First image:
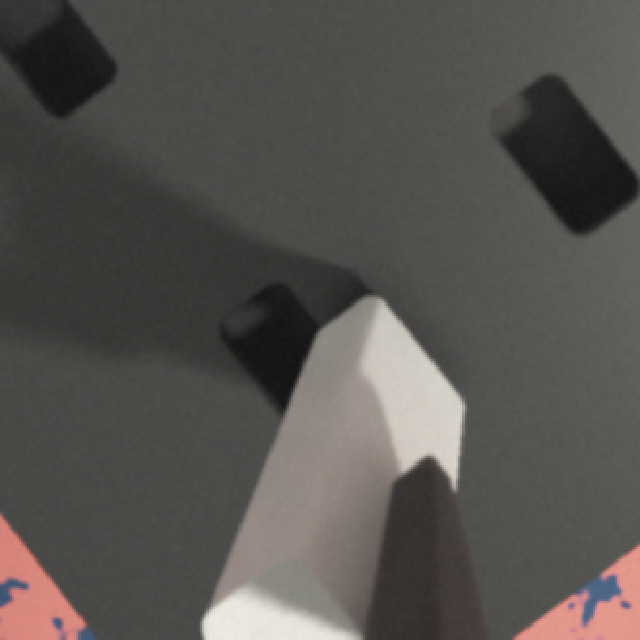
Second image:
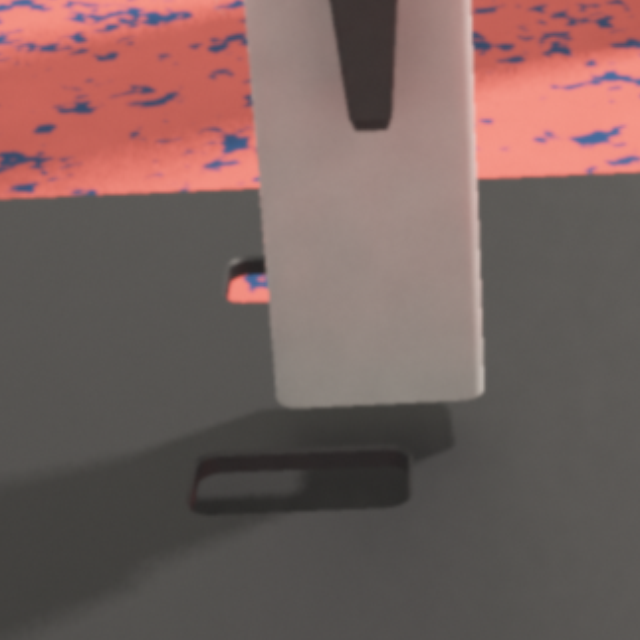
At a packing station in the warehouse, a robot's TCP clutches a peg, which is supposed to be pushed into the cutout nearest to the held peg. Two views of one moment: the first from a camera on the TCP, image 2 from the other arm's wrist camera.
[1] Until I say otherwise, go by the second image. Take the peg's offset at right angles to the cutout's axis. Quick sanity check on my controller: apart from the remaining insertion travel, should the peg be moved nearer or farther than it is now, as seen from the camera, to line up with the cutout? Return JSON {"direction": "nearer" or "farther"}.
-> {"direction": "nearer"}
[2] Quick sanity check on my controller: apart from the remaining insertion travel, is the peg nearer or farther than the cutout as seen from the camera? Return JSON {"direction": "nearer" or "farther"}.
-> {"direction": "farther"}
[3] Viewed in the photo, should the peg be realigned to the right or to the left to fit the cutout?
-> Left
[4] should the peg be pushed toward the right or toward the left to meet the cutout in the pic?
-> toward the left
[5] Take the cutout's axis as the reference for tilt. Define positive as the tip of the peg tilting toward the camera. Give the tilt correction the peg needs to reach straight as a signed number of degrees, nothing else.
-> 4
